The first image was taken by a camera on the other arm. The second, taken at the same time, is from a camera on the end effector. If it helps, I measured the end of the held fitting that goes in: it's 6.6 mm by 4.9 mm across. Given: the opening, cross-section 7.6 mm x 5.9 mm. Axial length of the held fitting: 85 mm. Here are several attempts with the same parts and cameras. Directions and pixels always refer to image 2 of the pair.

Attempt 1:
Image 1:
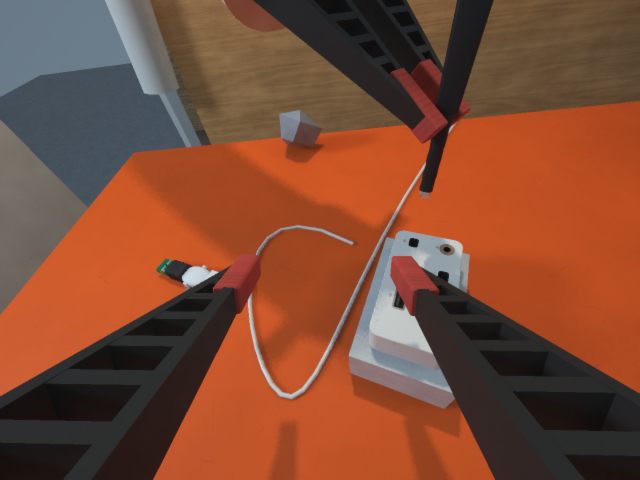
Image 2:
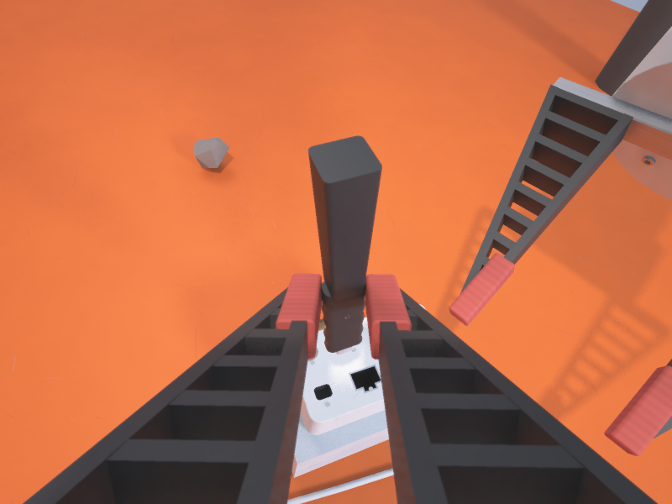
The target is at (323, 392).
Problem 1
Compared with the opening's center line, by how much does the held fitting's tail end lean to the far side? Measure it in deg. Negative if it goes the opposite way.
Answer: -3.2
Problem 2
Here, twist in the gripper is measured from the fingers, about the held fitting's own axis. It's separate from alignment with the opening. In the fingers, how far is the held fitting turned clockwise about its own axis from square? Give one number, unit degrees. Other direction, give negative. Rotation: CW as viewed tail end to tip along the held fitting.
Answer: -20.9
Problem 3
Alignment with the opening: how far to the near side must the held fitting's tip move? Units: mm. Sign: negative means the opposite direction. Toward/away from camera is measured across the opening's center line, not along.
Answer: 2.4
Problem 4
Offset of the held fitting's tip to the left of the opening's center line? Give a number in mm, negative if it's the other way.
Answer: -2.4
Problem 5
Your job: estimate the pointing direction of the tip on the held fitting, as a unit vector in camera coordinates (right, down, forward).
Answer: [0.01, 0.61, 0.79]

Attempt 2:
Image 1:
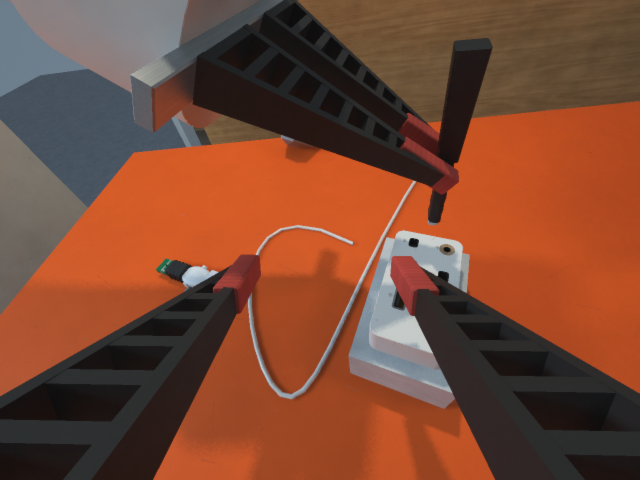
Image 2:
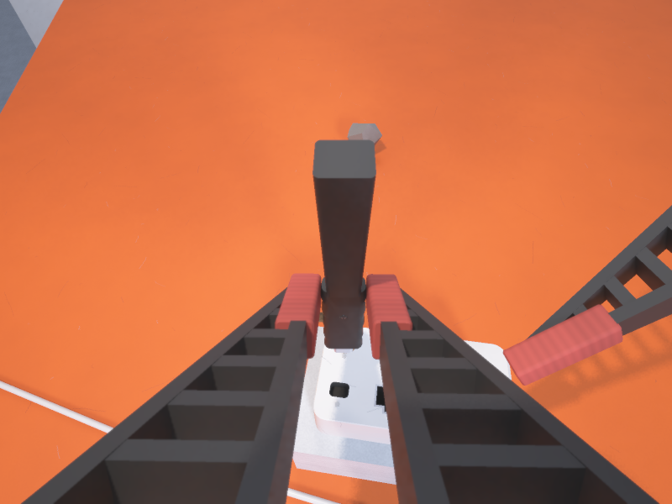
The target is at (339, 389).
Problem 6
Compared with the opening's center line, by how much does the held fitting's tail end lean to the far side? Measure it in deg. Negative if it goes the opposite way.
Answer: -1.6
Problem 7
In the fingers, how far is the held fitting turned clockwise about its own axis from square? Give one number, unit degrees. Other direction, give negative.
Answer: 0.0
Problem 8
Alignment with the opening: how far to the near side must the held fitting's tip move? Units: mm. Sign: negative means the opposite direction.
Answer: 7.5
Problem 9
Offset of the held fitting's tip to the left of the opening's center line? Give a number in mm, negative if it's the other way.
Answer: -1.4
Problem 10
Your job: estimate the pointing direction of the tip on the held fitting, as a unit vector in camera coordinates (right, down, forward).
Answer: [0.01, 0.61, 0.79]

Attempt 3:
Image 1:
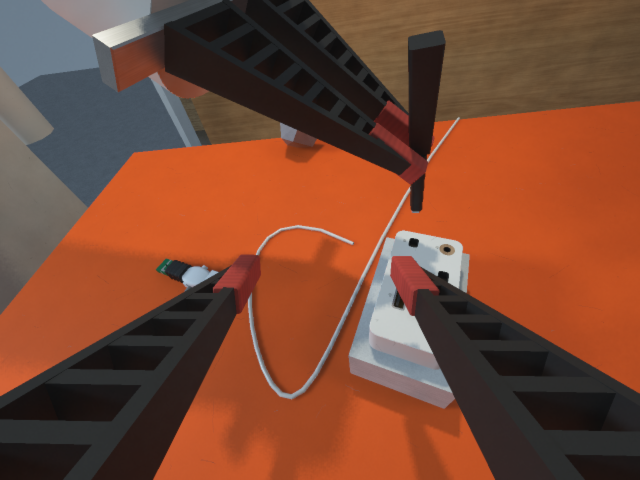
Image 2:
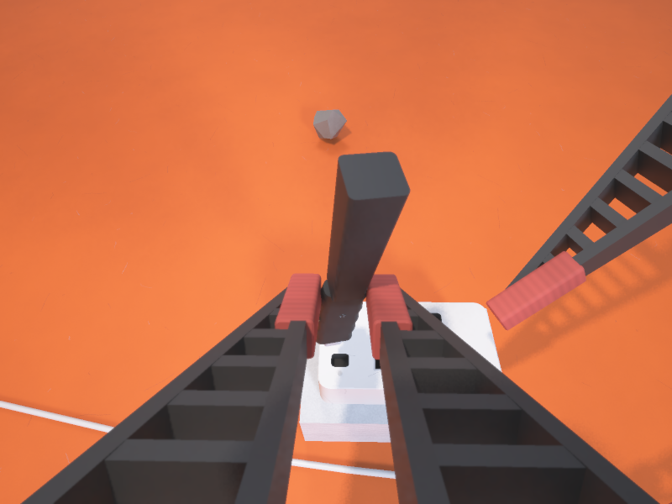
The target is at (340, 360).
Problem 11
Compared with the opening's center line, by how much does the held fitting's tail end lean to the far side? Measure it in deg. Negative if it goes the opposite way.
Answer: -4.8
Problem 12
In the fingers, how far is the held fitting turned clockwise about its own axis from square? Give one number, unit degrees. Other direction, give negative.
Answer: -12.6
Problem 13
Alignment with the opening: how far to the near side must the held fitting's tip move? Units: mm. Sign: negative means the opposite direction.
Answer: -2.7
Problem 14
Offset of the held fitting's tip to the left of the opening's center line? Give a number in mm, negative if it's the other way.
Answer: 3.0
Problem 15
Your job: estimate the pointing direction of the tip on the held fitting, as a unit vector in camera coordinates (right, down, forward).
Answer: [-0.10, 0.54, 0.83]

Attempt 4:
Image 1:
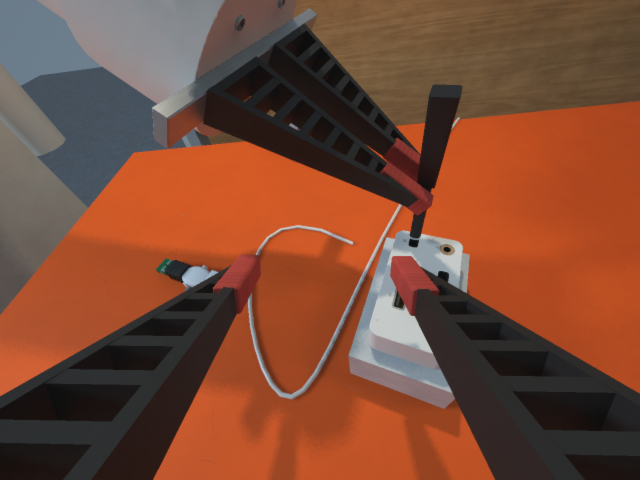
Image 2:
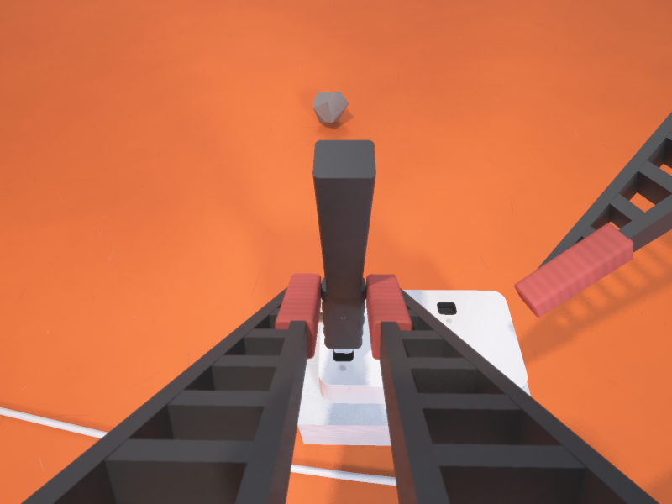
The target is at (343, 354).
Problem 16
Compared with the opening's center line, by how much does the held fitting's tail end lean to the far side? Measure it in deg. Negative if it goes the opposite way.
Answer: 0.0
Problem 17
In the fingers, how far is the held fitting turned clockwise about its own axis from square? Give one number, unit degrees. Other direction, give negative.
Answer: 0.0
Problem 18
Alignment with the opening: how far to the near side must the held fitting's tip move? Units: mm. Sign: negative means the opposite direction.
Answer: 0.0
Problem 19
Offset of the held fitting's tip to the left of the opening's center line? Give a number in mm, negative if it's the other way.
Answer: 0.0
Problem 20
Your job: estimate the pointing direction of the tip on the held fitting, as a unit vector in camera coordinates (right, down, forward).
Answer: [0.01, 0.61, 0.79]
